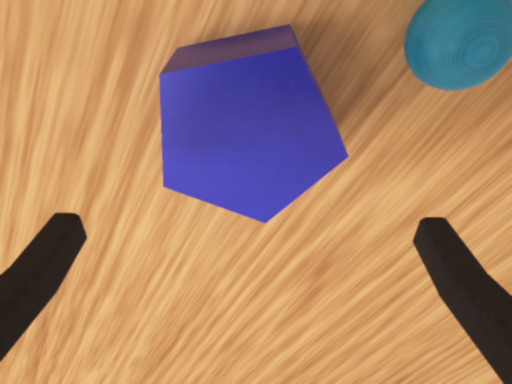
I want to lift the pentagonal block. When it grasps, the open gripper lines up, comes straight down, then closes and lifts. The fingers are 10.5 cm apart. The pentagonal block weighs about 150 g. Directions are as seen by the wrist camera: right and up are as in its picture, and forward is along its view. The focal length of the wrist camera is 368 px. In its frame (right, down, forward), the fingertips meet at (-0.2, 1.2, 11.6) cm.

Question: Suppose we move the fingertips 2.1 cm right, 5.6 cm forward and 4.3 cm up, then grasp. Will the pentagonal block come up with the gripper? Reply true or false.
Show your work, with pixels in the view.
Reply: Open fingertips: (184, 123) and (407, 126)
Their height above the table: 1.2 cm
Way in: a finger hits the pentagonal block at (161, 136).
Answer: false

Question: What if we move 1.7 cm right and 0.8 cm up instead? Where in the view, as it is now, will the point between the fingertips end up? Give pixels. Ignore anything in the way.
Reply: (304, 202)

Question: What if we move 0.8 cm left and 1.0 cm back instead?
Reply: (220, 232)
